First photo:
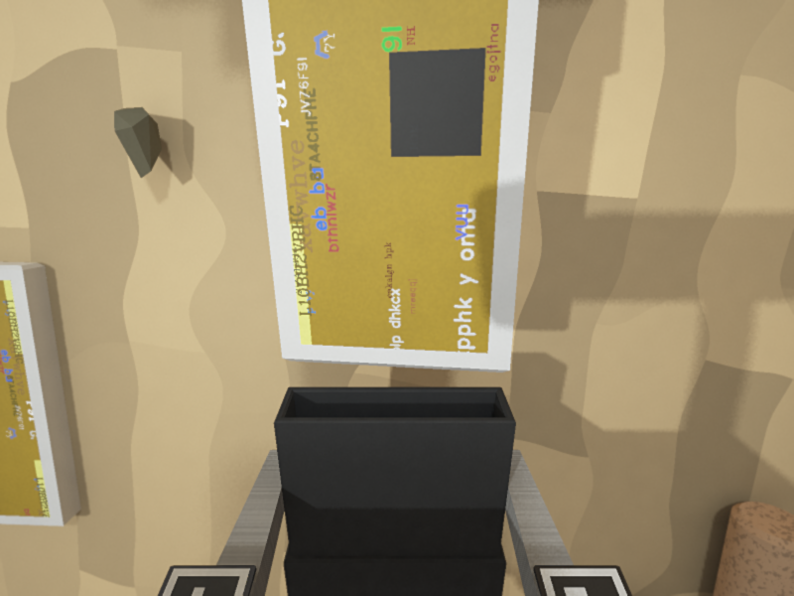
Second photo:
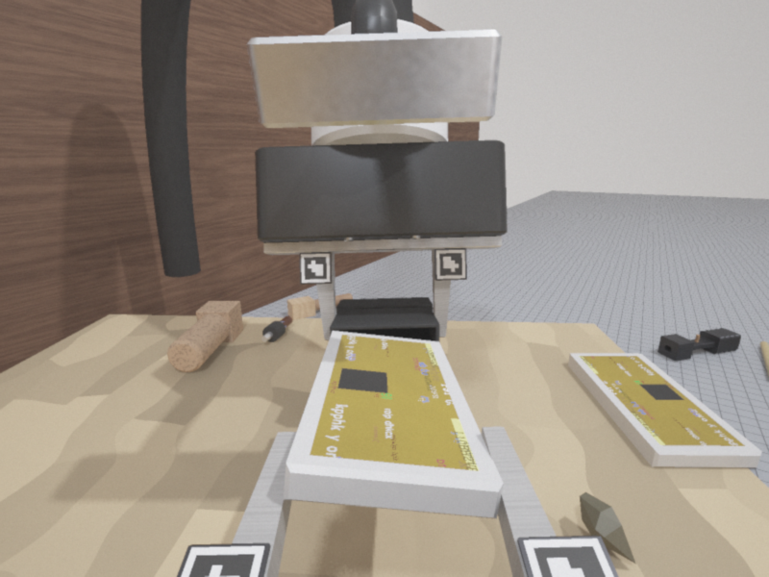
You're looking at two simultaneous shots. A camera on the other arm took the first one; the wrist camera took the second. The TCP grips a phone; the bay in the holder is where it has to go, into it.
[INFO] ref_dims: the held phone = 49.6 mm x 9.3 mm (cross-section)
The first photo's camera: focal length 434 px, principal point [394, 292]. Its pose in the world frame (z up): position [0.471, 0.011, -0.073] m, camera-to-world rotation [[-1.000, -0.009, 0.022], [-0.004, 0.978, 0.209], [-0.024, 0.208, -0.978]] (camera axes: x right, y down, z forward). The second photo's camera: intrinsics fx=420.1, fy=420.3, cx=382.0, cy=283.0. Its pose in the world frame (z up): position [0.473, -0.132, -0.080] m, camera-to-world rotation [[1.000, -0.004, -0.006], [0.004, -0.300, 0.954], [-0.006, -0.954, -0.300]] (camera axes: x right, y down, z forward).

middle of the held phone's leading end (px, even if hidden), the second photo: [384, 345]

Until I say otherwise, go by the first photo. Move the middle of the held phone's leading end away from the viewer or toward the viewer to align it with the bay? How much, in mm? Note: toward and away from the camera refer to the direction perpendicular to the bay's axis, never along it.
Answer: away, 0.5 mm
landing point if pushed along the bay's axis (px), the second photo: [384, 338]
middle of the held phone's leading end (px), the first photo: [395, 359]
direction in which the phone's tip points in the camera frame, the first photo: [0.02, 0.95, 0.32]

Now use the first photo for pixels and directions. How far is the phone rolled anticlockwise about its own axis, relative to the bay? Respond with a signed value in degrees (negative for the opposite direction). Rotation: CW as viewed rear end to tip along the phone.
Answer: -8

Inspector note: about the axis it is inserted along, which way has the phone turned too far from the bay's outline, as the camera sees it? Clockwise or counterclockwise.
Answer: clockwise
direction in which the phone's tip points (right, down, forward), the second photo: [-0.01, -0.18, 0.98]

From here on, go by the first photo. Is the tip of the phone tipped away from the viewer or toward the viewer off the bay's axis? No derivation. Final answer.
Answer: toward

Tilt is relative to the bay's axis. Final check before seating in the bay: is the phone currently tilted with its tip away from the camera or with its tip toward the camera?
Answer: It is tilted with its tip 3° toward the camera.
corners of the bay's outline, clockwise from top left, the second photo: [333, 330], [435, 327], [436, 347], [334, 350]
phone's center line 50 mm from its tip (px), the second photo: [387, 392]
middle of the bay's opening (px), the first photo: [394, 402]
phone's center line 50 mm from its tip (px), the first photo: [390, 123]
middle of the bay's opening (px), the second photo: [384, 339]
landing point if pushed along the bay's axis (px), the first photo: [395, 404]

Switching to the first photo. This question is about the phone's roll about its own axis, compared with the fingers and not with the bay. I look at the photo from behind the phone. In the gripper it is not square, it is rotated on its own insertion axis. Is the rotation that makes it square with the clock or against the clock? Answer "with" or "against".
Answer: against

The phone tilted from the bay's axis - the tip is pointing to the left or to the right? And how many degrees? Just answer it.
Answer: right, 1°

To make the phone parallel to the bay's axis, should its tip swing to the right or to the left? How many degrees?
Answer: left, 1°
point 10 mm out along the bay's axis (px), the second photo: [385, 344]
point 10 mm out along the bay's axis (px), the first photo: [394, 366]
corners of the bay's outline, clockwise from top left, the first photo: [293, 390], [496, 390], [505, 416], [283, 416]
